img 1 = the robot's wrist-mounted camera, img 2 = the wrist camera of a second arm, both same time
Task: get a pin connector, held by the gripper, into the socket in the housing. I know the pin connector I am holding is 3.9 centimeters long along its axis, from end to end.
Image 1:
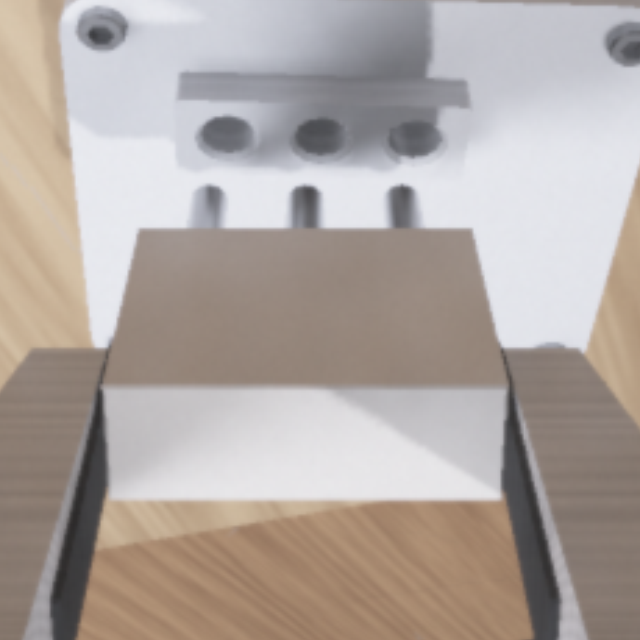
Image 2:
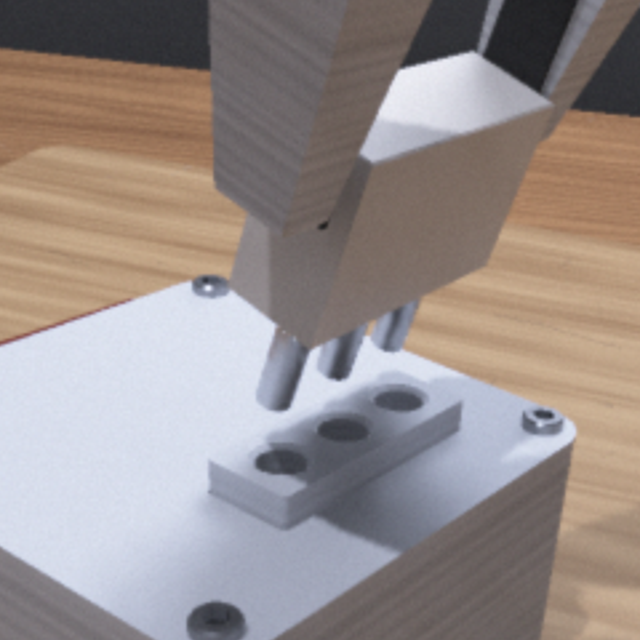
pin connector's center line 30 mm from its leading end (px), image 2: (404, 169)
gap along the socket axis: 6 mm
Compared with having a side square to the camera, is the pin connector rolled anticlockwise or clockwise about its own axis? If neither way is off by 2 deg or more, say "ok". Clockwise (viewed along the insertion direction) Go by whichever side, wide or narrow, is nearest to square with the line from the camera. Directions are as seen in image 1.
ok
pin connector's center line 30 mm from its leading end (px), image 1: (305, 376)
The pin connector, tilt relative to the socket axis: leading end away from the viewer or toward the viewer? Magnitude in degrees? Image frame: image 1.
away, 17 deg
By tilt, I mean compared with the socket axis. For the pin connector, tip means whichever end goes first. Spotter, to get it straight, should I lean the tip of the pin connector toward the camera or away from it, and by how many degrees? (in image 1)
Toward the camera, 17°
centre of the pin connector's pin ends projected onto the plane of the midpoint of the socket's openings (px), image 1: (305, 161)
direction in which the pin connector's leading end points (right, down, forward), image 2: [-0.32, 0.69, 0.65]
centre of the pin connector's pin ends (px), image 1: (305, 201)
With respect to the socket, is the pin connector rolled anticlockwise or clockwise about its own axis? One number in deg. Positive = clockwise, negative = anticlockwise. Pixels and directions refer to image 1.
-2
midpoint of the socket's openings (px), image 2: (343, 426)
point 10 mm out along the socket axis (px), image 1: (322, 205)
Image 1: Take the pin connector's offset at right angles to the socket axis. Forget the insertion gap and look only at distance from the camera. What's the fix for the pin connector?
Move it toward the camera.
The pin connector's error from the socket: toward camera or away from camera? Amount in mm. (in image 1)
Away from camera, 4 mm.
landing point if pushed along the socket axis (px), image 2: (330, 411)
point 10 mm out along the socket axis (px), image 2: (347, 357)
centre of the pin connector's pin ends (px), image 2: (333, 369)
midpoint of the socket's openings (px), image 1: (321, 141)
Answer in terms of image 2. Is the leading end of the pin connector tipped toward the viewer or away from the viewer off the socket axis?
away
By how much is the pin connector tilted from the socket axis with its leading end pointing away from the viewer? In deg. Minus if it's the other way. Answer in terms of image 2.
11
